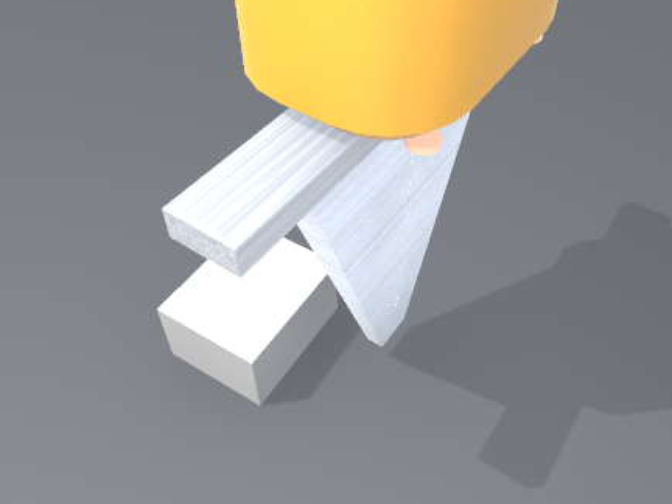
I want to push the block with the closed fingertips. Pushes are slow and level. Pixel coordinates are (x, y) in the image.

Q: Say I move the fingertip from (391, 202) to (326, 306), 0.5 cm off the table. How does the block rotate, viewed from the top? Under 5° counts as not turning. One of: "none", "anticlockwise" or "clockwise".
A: clockwise
